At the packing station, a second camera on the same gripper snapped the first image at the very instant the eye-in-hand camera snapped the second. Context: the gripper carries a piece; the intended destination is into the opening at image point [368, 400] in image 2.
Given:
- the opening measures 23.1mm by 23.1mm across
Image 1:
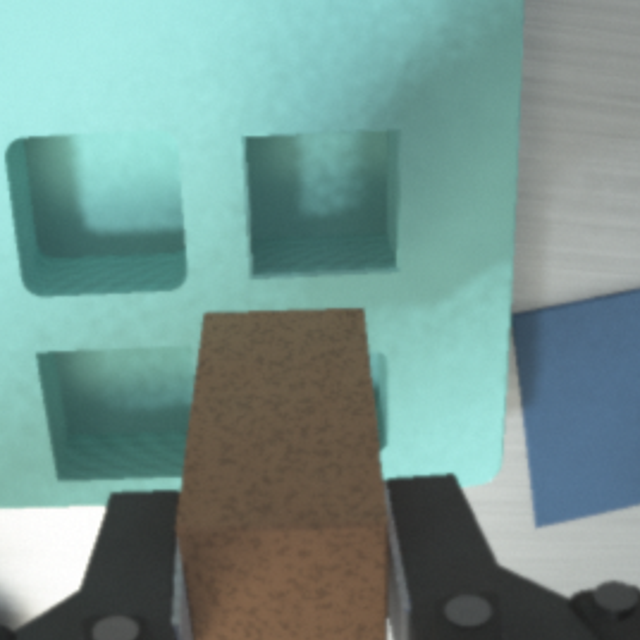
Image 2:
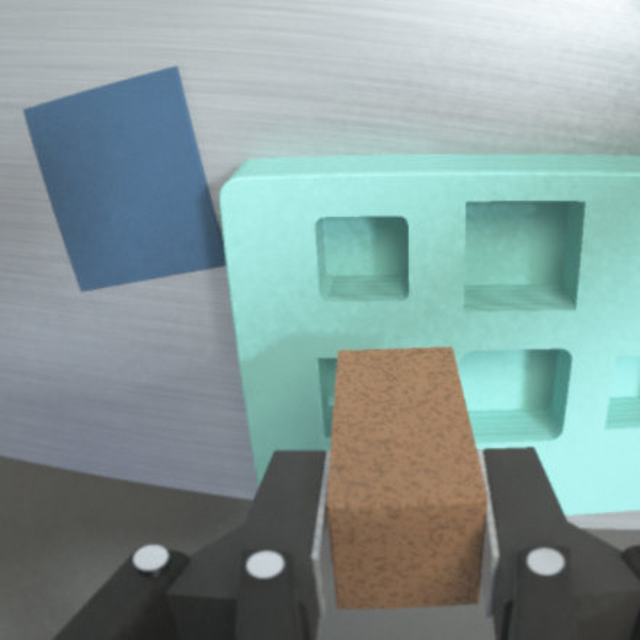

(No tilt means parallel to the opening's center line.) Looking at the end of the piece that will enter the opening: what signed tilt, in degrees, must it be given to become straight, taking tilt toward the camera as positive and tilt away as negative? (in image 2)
2°

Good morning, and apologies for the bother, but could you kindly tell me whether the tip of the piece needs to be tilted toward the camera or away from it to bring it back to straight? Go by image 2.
Toward

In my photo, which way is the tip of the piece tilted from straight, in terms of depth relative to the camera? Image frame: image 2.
Away from the camera

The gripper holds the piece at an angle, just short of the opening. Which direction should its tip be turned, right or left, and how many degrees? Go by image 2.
Right, 2 degrees

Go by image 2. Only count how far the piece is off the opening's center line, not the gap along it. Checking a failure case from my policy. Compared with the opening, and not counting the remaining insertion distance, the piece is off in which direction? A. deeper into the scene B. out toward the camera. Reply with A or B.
B

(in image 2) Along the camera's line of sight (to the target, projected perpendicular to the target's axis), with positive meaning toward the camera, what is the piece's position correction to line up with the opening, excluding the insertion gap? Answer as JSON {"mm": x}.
{"mm": -16.8}

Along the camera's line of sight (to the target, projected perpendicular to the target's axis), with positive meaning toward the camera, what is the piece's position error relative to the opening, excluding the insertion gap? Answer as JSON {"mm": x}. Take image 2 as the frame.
{"mm": 16.8}

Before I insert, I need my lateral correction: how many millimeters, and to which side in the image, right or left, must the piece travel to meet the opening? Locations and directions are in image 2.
6.0 mm, left

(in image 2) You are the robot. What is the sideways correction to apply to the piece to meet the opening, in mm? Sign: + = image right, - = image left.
-6.0 mm

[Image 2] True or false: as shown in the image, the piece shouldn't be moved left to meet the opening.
False
